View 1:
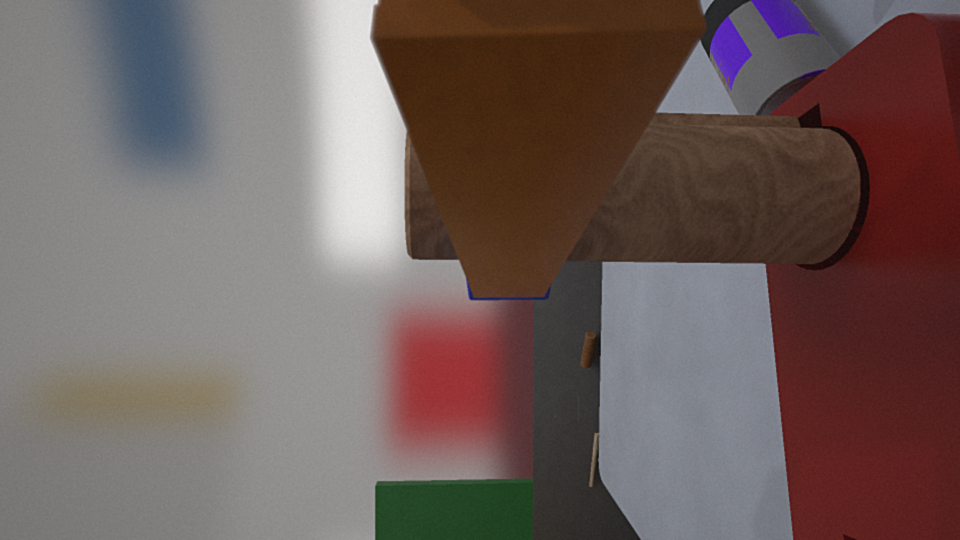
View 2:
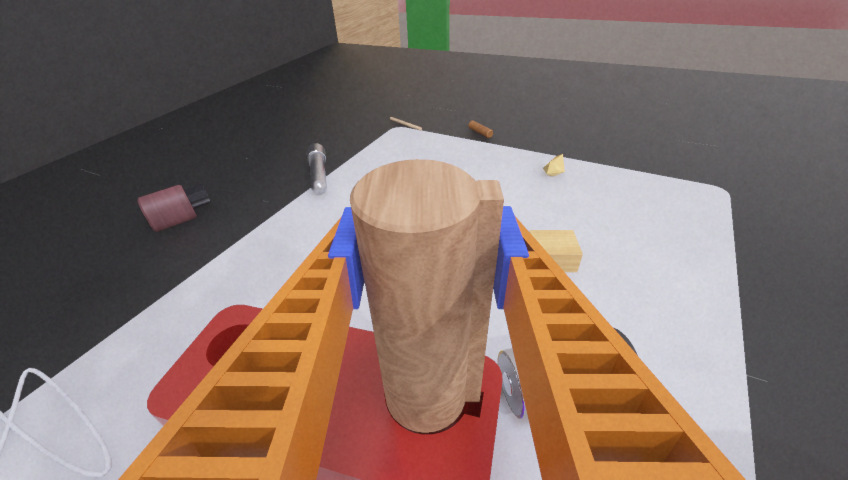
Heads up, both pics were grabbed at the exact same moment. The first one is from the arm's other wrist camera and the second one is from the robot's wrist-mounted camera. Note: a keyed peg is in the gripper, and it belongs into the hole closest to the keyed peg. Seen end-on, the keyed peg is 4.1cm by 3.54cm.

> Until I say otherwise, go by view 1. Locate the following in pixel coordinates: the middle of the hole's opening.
(814, 199)

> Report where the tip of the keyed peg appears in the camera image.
(814, 197)

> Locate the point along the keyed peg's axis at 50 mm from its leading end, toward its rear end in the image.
(628, 194)

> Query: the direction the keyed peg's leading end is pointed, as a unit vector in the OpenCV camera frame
[1.00, 0.01, 0.06]

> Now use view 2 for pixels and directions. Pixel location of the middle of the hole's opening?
(426, 391)

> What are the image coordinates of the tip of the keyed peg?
(425, 393)

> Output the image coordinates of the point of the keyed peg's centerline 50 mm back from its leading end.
(421, 322)

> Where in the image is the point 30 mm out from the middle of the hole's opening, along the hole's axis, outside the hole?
(424, 352)

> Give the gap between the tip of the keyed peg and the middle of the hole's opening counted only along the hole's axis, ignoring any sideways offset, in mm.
1.5 mm

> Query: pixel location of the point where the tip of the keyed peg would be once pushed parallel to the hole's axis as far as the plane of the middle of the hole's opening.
(425, 395)

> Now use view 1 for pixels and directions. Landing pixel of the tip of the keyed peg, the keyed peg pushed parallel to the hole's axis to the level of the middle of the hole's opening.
(819, 197)

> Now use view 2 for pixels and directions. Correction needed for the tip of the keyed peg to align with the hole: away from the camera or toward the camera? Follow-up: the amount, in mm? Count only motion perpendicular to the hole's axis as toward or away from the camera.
Away, 1.7 mm

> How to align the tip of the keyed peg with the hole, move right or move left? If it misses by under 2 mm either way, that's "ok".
ok

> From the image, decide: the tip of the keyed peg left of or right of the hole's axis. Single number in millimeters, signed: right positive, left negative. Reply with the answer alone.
-0.7

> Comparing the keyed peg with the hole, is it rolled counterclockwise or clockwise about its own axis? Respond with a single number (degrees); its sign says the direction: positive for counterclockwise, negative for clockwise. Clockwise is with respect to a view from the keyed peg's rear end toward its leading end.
15

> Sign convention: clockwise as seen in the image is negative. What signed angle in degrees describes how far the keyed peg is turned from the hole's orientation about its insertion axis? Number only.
15

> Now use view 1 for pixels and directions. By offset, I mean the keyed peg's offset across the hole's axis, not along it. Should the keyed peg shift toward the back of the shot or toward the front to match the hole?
Toward the back

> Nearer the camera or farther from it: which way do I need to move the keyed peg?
Farther from it.
